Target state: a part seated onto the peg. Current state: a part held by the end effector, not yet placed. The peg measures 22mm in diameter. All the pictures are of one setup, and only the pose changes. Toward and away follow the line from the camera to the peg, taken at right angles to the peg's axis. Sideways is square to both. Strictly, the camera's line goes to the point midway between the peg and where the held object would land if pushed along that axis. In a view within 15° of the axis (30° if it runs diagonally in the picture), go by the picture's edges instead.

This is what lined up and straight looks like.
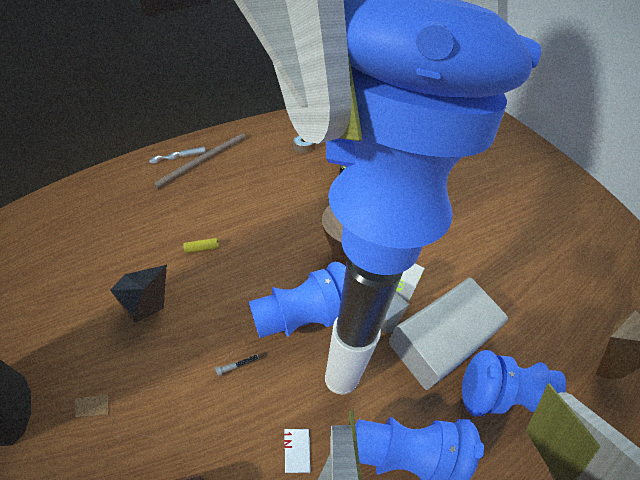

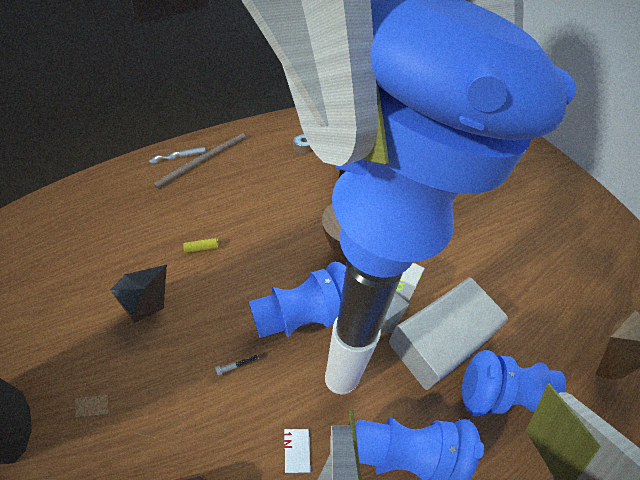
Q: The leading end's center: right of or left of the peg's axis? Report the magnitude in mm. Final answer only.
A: Left, 0.9 mm

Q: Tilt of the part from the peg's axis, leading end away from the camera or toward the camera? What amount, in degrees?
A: Away, 6.3 degrees

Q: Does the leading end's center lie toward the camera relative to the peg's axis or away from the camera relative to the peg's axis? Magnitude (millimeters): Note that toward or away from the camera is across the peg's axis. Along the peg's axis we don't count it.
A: Away, 0.1 mm
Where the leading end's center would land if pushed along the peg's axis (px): (374, 260)
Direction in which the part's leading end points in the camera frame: [-0.11, 0.55, 0.83]
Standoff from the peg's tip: 10.4 mm

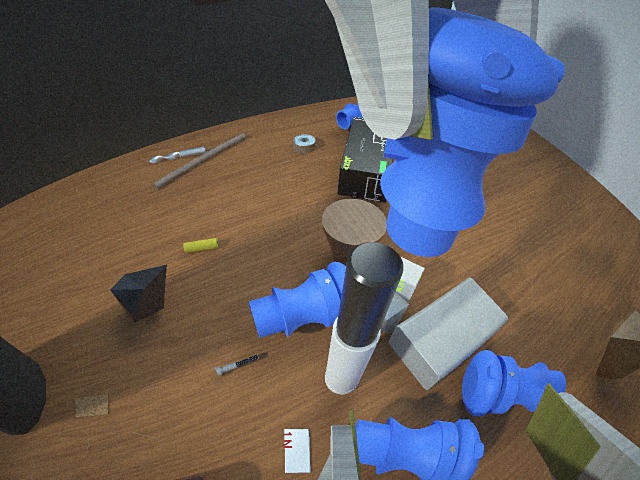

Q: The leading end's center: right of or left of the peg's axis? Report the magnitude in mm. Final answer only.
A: Right, 12.6 mm

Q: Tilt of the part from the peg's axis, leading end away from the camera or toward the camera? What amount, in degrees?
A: 0.0 degrees

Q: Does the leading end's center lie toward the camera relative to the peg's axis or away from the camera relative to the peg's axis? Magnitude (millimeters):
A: Away, 17.5 mm
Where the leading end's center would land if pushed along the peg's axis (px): (416, 239)
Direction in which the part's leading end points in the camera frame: [-0.03, 0.66, 0.75]
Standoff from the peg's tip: 6.0 mm

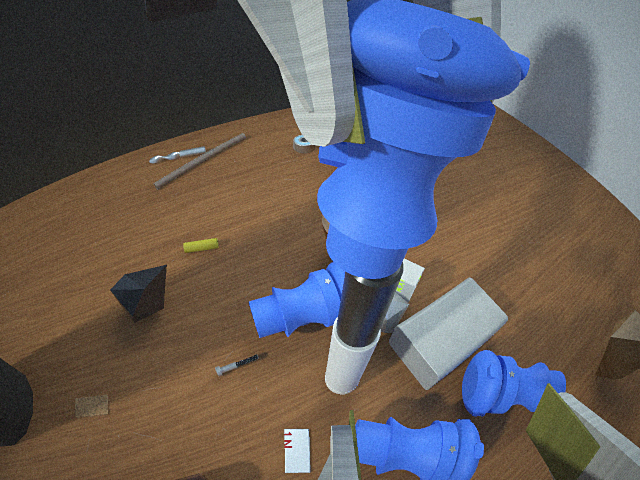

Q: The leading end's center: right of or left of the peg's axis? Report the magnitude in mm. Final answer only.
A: Left, 5.1 mm

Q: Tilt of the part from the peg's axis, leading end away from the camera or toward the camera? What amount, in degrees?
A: Toward, 5.2 degrees

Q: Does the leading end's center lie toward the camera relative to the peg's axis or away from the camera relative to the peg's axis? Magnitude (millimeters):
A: Toward, 1.7 mm
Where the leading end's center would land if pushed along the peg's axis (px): (362, 261)
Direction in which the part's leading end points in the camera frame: [-0.13, 0.71, 0.69]
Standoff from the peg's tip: 7.5 mm
